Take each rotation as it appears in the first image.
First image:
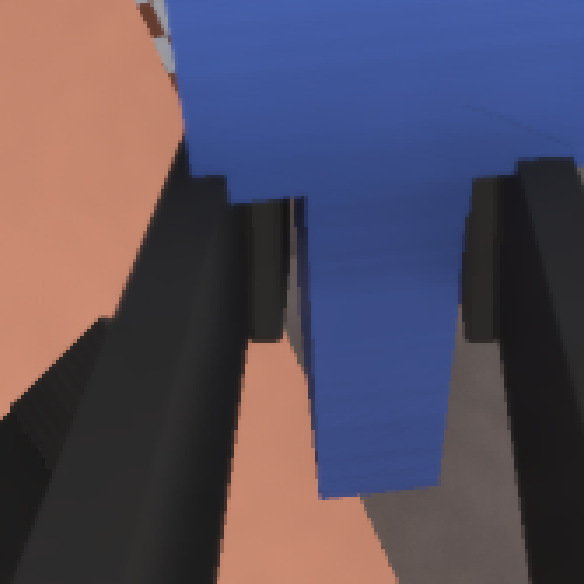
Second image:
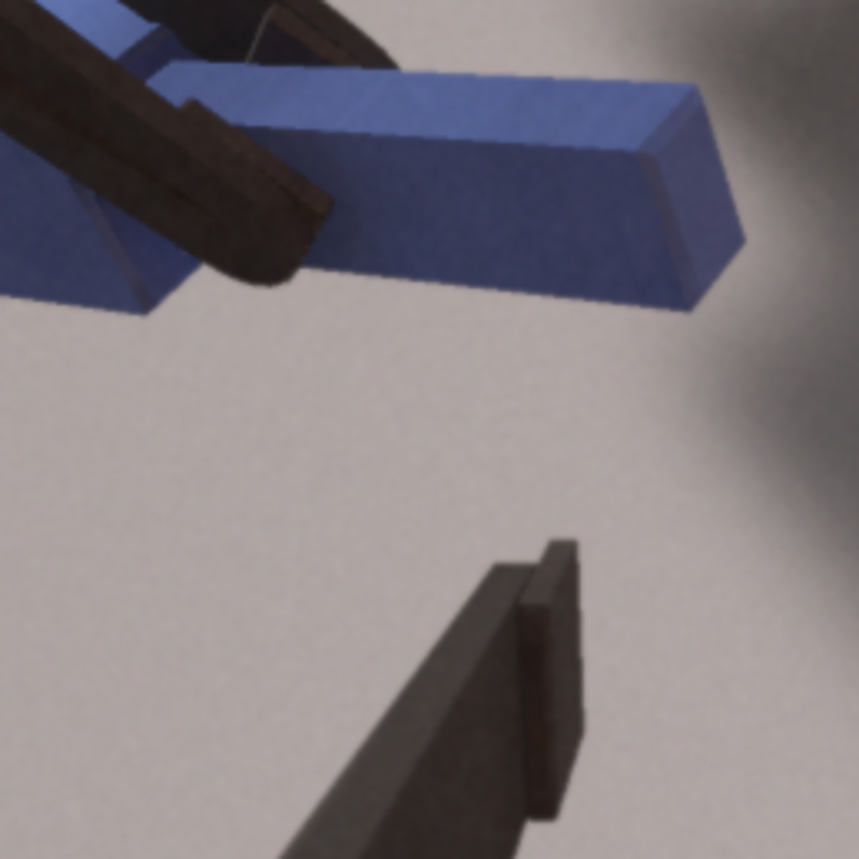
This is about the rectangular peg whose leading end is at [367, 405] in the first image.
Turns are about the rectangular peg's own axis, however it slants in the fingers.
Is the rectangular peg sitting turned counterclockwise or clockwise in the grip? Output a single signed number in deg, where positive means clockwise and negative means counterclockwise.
-7
